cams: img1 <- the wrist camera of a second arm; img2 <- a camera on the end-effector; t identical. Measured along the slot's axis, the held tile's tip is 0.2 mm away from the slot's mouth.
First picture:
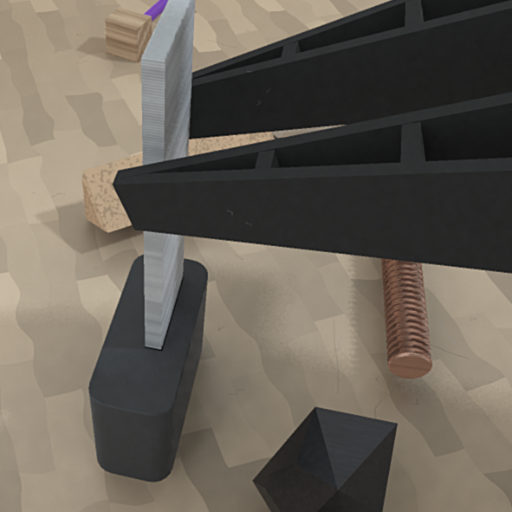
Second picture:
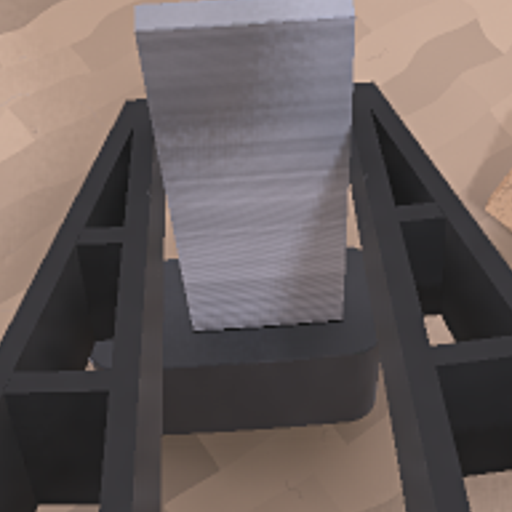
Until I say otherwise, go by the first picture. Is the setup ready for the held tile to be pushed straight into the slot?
Yes. It's lined up and straight, so slide it straight in.
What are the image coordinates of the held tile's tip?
(164, 310)
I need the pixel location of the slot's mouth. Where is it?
(165, 310)
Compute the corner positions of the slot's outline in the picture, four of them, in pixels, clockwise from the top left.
(167, 273), (184, 276), (162, 351), (144, 347)
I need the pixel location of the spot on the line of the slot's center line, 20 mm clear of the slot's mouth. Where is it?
(166, 256)
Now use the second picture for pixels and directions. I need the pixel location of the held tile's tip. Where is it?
(267, 315)
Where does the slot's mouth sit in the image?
(267, 316)
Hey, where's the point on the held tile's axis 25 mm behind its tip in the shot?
(261, 244)
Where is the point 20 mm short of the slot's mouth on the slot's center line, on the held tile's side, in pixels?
(263, 260)
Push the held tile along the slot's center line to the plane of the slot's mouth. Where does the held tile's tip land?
(267, 315)
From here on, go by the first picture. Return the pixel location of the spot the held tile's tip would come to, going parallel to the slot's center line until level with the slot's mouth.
(164, 310)
